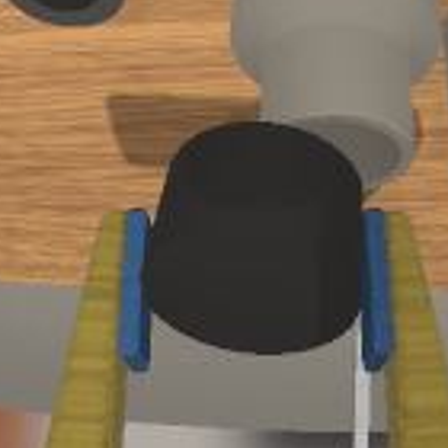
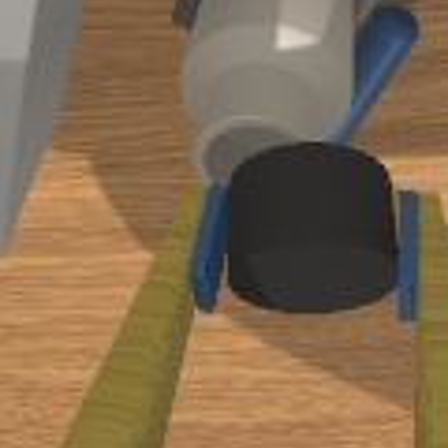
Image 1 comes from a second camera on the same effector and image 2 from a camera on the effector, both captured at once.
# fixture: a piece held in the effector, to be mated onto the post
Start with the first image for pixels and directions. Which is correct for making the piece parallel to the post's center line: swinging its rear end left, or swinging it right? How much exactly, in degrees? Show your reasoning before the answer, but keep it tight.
Leading end at (264, 192)
10 mm back along its center line: (254, 258)
If it were straight, that would be at (260, 268)
The difference has a component of 4.6 px left
At about 8.76 px/mm, that's 4.6 / 8.76 = 0.5 mm
Its rear end leans asin(0.5 / 10) = 3° that way, so its leading end points right
Answer: 3 deg right

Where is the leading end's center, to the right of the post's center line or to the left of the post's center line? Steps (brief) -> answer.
Leading end at (264, 192), post at (336, 157)
Gap along the axis ≈ 5.0 mm
Pushed straight on, it lands at (266, 156)
Its miss has a component of 69.8 px left
Scale that way ≈ 8.03 px/mm
Offset = 69.8 / 8.03 = 8.7 mm
Answer: left

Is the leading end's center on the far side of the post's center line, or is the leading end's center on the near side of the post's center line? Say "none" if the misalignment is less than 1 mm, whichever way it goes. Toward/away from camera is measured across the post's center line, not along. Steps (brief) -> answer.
The first image: leading end at (264, 192), post at (336, 157)
The second image: leading end at (309, 186), post at (255, 165)
Let g be the gap along the axis, d the offset away from the first image's camera, and s the offset to the right in the first image
s ≈ -8.7 mm
In the first image it looks 4.2 mm out along the axis: 0.86 g + 0.51 d + 0.03 s = 4.2
In the second image it looks 1.8 mm out along the axis: 0.7 g - 0.7 d + 0.17 s = 1.8
Solving: g = 5.0 mm, d = 0.3 mm
Answer: none

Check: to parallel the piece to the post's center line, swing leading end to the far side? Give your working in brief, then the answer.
If it were straight, the piece would be seen about 63° from end-on
It's seen about 49° from end-on
Its rear end leans 63 - 49 = 14° to the near side, so its leading end points to the far side
Answer: no
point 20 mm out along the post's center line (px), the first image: (334, 311)
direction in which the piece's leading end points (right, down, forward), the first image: [0.12, -0.71, 0.69]
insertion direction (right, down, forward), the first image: [0.06, -0.86, 0.50]
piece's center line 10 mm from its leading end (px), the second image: (312, 245)
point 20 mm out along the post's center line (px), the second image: (242, 265)
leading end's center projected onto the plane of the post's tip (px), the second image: (311, 162)
